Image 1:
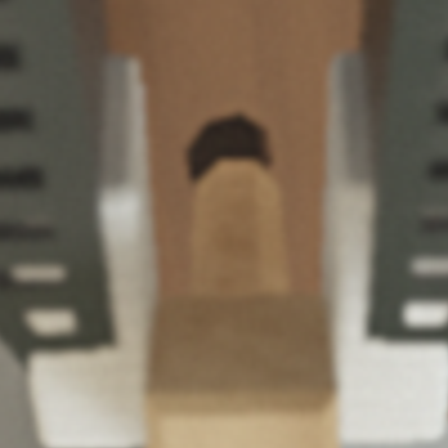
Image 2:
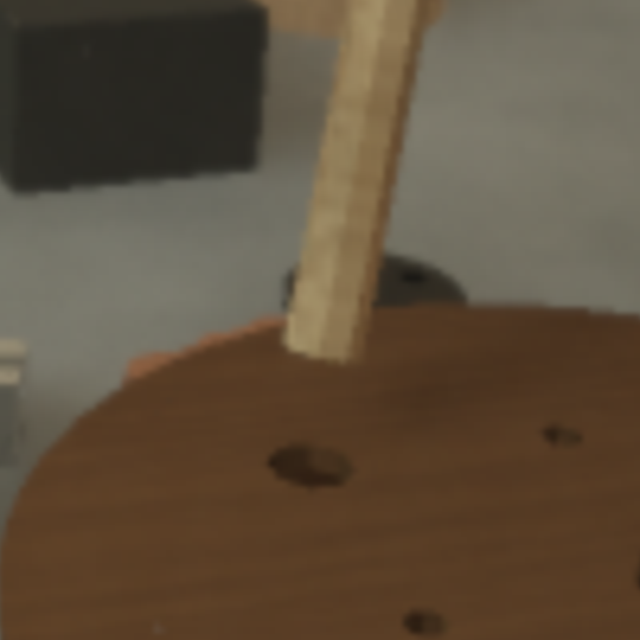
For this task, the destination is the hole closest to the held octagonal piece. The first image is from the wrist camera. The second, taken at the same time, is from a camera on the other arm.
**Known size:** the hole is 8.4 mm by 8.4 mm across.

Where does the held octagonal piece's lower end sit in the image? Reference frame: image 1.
(237, 201)
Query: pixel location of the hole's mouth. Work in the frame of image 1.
(229, 156)
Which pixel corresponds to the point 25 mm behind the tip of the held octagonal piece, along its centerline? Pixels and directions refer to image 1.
(239, 279)
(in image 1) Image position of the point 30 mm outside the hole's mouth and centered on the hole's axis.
(337, 295)
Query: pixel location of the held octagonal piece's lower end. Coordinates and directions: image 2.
(321, 354)
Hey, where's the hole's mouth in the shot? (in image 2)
(311, 465)
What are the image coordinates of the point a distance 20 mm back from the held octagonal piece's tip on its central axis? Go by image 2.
(360, 158)
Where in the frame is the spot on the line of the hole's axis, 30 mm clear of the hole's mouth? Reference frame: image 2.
(339, 193)
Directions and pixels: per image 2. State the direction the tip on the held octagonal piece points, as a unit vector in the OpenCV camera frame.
[-0.17, 0.96, 0.20]
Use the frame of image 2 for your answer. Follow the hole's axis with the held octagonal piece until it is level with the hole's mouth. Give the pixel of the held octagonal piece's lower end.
(311, 452)
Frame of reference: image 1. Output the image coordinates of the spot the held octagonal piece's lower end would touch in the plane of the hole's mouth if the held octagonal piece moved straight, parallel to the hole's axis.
(201, 153)
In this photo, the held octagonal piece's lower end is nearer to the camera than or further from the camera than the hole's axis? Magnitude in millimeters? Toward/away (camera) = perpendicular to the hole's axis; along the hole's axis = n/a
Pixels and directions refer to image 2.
2.8 mm further
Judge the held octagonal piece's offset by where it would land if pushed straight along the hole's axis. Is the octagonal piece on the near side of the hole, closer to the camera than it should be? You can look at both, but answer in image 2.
No
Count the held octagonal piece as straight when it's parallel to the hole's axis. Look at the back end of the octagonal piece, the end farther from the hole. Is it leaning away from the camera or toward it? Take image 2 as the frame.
Away
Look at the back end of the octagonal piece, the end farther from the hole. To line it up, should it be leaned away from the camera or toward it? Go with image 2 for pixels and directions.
Toward it
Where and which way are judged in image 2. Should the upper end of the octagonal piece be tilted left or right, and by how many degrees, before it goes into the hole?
Left, 5 degrees
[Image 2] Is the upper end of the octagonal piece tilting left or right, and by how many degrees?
Right, 5 degrees
